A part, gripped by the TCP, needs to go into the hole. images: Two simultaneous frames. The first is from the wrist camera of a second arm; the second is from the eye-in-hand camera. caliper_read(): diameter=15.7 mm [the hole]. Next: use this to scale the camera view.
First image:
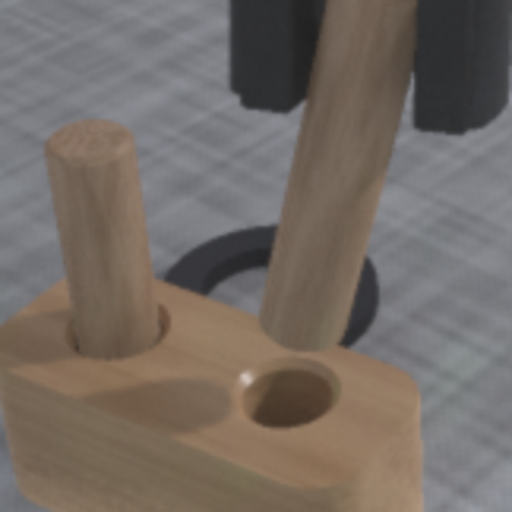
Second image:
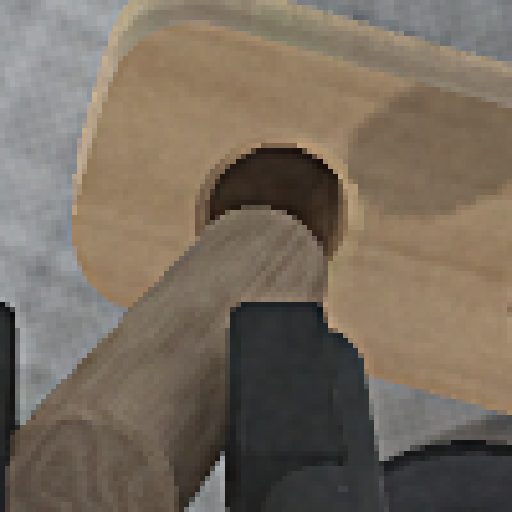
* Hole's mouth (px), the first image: (286,391)
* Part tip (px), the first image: (301,325)
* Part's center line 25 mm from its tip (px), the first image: (328,214)
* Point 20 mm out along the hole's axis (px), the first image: (278,299)
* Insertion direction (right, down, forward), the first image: [-0.02, 0.84, 0.54]
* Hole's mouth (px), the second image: (278,218)
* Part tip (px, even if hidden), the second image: (260,272)
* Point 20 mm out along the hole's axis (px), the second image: (290,267)
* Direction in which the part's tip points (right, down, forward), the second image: [0.25, -0.30, 0.92]
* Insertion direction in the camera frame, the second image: [0.00, -0.33, 0.95]
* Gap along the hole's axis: 13.0 mm
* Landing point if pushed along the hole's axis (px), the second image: (254,240)
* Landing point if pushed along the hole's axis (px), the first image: (306,384)
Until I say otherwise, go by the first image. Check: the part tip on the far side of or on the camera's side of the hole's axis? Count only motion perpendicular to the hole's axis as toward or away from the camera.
Far side
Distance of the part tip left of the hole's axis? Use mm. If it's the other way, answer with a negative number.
-3.4
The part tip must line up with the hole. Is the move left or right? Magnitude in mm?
3.4 mm left
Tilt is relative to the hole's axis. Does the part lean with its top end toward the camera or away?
toward
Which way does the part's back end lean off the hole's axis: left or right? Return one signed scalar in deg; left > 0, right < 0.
-13
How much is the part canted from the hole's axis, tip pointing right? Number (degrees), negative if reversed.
-13
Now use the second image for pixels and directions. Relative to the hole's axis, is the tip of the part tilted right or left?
Right
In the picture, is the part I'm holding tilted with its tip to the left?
No
